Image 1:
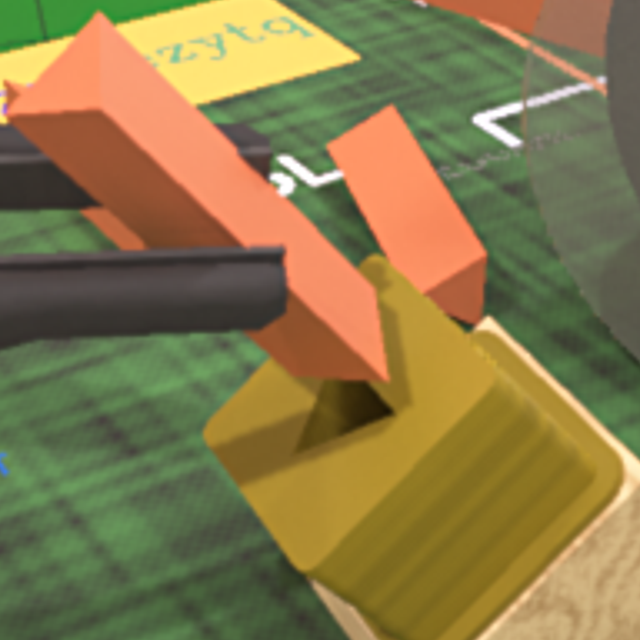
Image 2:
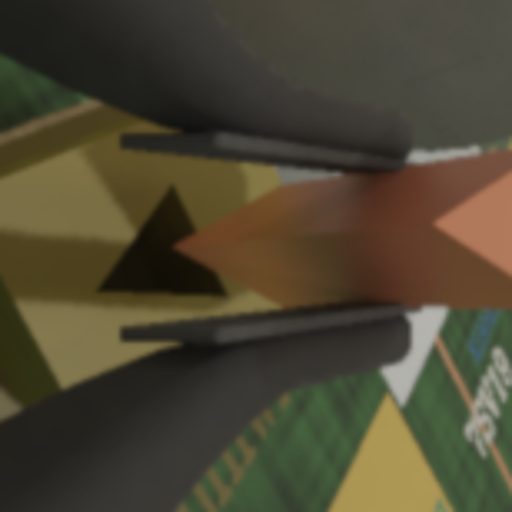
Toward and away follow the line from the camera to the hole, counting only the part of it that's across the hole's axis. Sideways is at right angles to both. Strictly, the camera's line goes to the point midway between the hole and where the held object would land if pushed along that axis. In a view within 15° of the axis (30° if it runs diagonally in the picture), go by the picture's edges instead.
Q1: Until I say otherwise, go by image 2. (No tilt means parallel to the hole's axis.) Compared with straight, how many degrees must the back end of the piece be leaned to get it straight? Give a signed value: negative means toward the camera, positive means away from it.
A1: -2°
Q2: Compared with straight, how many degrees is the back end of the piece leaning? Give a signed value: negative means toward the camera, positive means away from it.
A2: +2°
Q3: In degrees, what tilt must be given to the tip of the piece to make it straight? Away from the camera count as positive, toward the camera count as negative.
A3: +2°
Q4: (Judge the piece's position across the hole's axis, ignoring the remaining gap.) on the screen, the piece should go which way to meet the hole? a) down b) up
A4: a
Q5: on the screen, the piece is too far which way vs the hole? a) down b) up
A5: b
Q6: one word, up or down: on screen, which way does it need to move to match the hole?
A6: down
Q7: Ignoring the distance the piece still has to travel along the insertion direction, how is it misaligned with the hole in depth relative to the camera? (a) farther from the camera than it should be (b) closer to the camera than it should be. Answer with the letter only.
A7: a
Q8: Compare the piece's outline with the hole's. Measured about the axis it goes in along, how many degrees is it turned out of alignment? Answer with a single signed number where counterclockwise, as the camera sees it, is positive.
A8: -26 degrees
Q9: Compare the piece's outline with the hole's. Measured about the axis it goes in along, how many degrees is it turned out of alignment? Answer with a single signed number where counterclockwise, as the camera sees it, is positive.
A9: -26 degrees
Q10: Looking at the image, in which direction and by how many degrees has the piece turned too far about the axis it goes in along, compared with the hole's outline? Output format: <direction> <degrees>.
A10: clockwise 26
